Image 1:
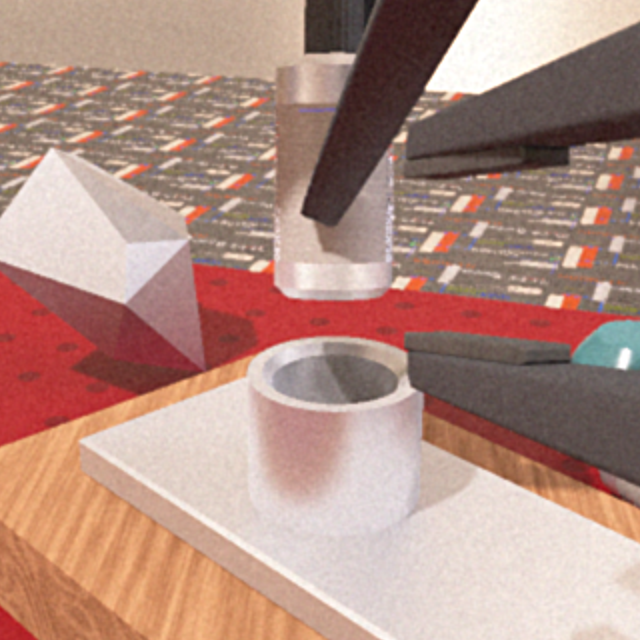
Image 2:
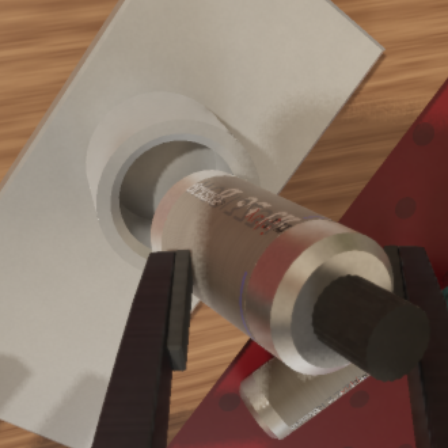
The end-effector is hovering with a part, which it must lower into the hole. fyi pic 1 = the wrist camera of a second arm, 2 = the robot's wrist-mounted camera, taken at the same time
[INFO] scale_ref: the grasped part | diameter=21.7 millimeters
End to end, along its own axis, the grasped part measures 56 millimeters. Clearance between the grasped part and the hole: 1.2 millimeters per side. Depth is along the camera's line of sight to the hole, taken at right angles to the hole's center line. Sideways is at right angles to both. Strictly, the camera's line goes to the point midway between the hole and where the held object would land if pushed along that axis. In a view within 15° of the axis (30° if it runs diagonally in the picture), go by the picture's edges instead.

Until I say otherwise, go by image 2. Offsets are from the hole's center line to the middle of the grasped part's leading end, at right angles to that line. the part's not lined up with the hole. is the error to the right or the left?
to the right

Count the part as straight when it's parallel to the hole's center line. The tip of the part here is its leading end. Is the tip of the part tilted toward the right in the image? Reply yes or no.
no

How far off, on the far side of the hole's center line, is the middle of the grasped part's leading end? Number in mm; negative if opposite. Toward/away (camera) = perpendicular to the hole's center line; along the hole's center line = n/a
-0.1
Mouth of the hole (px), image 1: (335, 371)
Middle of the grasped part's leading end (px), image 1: (333, 295)
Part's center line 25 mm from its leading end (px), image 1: (333, 159)
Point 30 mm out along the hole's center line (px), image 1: (336, 220)
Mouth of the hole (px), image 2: (181, 202)
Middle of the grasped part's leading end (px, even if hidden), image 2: (201, 226)
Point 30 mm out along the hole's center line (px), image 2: (213, 261)
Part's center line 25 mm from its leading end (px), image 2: (273, 269)
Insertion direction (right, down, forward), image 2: [-0.29, -0.43, 0.85]
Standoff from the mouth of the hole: 15.1 mm
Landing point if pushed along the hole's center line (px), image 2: (185, 199)
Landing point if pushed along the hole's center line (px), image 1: (333, 369)
